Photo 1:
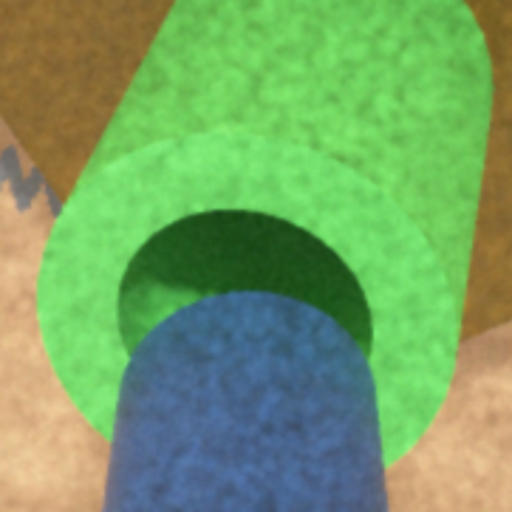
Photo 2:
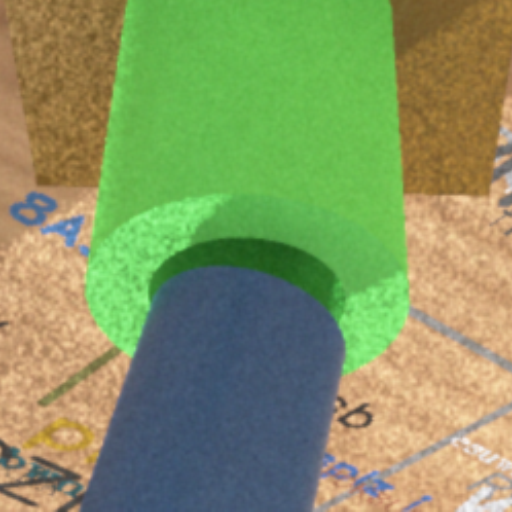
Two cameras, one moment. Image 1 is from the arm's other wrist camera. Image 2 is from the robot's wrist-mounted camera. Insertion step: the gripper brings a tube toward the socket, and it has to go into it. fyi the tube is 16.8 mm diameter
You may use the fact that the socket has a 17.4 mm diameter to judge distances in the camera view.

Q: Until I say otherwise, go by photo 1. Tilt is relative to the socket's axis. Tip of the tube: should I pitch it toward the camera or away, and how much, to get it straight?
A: Toward, 6°
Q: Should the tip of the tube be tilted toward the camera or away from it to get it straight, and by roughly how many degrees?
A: Toward the camera, 6°
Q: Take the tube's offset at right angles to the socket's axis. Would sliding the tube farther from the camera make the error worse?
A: Yes
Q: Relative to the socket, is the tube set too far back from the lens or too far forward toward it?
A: Too far back from the lens, 2.2 mm.
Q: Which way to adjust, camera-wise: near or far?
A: Near.
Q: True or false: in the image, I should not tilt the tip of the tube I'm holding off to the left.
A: True
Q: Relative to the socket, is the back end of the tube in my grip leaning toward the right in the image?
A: Yes
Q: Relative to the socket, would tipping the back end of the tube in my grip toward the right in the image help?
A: No
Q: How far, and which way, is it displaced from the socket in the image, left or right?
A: 1.9 mm right
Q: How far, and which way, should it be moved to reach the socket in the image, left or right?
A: 1.9 mm left
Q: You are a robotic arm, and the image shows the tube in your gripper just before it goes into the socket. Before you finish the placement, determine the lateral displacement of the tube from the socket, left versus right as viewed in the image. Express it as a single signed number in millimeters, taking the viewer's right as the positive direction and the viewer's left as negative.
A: +1.9 mm
